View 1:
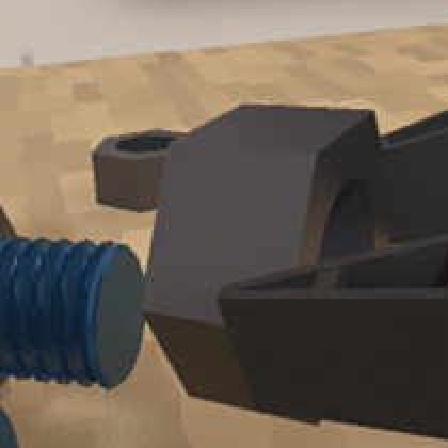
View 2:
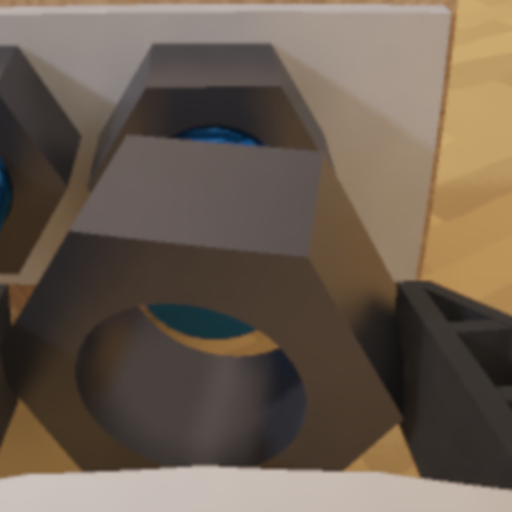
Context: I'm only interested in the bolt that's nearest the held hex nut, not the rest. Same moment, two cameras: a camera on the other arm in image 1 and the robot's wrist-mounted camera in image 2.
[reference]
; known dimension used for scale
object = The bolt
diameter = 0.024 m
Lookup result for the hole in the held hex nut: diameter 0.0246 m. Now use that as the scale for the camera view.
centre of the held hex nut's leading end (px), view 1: (214, 248)
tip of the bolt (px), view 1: (123, 316)
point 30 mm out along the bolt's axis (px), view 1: (311, 331)
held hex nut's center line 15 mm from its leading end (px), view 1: (309, 261)
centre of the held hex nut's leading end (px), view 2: (222, 281)
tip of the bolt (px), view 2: (216, 284)
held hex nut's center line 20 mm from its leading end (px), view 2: (188, 393)
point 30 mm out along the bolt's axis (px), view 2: (220, 435)
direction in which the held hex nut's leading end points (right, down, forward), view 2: [0.19, -0.41, 0.89]
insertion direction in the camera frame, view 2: [0.00, -0.42, 0.91]
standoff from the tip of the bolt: 15.5 mm
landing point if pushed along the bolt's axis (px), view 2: (220, 213)
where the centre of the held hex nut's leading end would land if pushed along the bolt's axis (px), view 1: (117, 243)
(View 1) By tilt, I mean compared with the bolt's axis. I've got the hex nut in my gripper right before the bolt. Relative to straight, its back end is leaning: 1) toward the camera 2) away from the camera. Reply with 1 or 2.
1
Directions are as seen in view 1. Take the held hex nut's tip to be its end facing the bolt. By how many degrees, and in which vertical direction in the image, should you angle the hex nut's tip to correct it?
5° down
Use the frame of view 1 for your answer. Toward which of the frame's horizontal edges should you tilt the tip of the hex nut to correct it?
Toward the bottom edge
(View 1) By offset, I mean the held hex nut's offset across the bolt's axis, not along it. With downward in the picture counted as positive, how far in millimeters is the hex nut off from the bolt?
-11.3 mm
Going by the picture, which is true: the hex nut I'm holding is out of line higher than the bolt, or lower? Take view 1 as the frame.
higher
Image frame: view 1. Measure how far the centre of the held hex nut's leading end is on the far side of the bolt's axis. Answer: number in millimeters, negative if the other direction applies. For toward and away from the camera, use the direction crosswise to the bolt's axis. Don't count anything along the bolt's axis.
-4.8
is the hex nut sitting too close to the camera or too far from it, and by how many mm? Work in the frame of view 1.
too close to the camera, 4.8 mm
